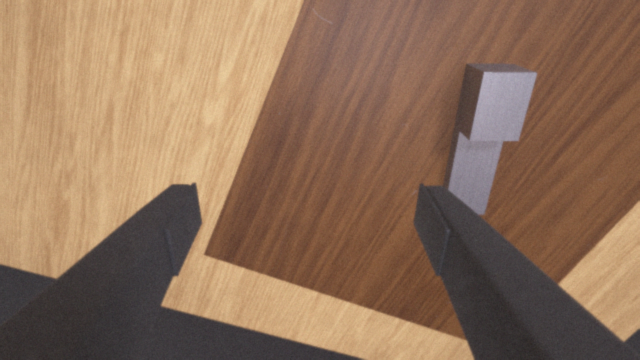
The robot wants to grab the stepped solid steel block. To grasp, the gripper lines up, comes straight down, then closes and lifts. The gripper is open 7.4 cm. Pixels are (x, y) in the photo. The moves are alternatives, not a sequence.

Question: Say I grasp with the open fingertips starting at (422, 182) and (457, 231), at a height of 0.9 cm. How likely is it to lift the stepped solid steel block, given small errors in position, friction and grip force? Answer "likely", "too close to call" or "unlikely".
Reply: unlikely

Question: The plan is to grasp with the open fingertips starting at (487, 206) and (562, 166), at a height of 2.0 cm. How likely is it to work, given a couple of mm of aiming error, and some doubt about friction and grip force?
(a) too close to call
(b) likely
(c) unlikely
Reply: c

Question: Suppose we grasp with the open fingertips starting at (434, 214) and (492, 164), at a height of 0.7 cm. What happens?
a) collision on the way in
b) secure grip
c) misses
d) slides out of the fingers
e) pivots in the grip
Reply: a
